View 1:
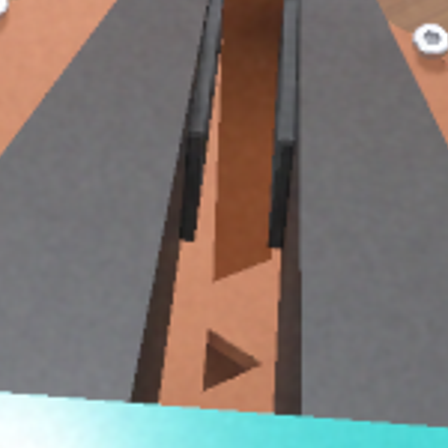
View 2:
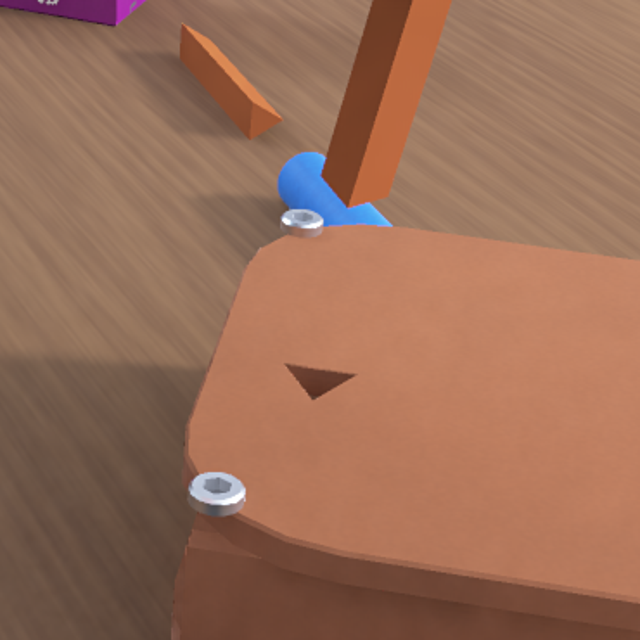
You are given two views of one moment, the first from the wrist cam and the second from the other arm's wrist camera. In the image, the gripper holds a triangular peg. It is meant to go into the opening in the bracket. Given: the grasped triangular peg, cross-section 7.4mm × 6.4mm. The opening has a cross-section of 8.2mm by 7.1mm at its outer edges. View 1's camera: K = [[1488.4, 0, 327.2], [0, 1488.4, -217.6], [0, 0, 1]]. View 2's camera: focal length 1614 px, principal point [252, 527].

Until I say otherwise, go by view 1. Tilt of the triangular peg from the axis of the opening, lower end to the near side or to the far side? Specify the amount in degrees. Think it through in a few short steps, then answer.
Lower end at [234, 257]
30 mm back along its center line: [243, 60]
If it were straight, that would be at [249, 98]
The difference has a component of 39.4 px to the far side
At about 7.97 px/mm, that's 39.4 / 7.97 = 4.9 mm
Its tail end leans asin(4.9 / 30) = 9° that way, so its lower end points to the near side
So: Near side, 9°

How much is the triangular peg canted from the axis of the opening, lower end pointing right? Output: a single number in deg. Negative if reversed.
2

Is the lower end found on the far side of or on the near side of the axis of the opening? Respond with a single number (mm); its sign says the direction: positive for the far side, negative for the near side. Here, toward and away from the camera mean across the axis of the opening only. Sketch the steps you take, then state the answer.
View 1: lower end at [234, 257], opening at [224, 361]
View 2: lower end at [352, 193], opening at [318, 378]
Let g be the gap along the axis, d the offset away from view 1's camera, and s the offset to the right in view 1
s ≈ 0.0 mm
In view 1 it looks 11.1 mm out along the axis: 0.46 g + 0.89 d = 11.1
In view 2 it looks 19.3 mm out along the axis: 0.87 g - 0.04 d - 0.49 s = 19.3
Solving: g = 22.2 mm, d = 1.0 mm
So: 1.0

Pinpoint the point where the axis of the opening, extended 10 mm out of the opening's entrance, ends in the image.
[228, 320]

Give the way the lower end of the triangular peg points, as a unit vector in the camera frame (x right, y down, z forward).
[-0.07, 0.85, 0.53]

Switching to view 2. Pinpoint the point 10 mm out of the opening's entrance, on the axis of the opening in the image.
[328, 298]

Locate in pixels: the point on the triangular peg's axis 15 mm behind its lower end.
[395, 54]

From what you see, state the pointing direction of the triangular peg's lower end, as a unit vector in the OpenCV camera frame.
[-0.25, 0.80, 0.55]

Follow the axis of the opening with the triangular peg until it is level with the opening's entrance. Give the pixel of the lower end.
[328, 380]

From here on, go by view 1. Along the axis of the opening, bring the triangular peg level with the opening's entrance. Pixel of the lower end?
[224, 352]
